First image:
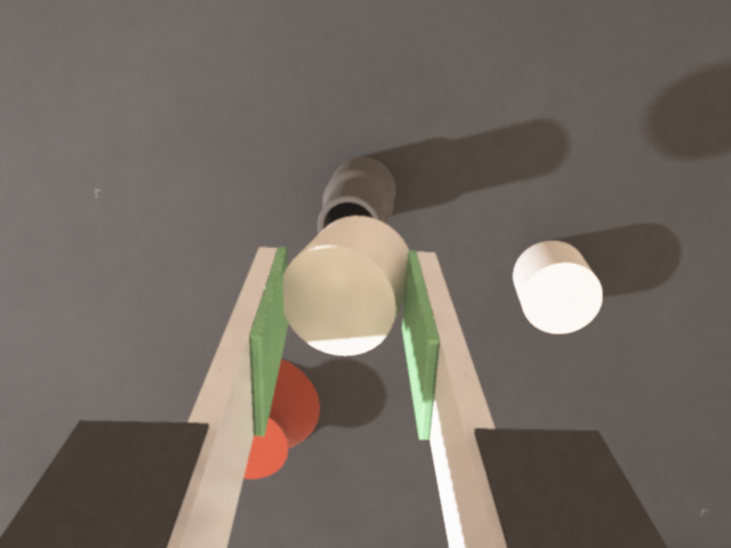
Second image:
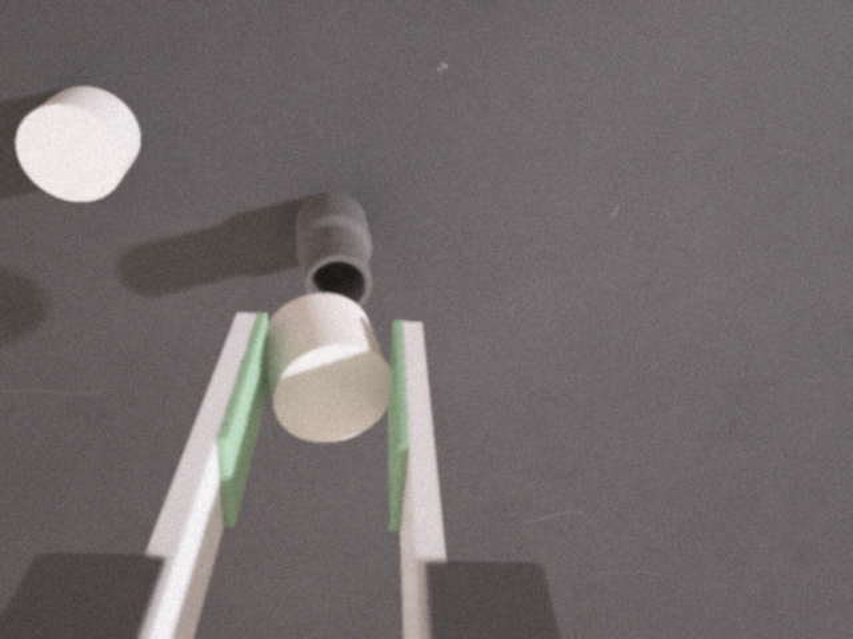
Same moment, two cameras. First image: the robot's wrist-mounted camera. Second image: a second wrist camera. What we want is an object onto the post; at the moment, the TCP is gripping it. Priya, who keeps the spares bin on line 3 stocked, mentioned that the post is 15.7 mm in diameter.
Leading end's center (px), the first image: x=361, y=265
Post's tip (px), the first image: x=349, y=227
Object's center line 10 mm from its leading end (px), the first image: x=348, y=284
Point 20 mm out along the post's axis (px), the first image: x=338, y=257
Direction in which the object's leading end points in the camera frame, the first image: [0.24, -0.37, 0.90]
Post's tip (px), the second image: x=338, y=286
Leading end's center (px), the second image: x=317, y=339
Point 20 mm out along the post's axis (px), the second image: x=342, y=332
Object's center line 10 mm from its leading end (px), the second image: x=326, y=368
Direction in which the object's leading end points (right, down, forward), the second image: [-0.30, -0.51, 0.80]
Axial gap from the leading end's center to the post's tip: 23 mm
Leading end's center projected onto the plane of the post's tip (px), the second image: x=314, y=285
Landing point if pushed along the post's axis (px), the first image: x=370, y=229

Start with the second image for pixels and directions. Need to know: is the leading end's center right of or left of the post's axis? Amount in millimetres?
5 mm left

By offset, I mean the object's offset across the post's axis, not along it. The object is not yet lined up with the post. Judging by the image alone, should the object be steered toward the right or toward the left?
Toward the right

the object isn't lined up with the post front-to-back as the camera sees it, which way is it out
forward, toward the camera

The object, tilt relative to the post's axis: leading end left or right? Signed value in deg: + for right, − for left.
-9

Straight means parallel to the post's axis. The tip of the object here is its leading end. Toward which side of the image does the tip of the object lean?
Left
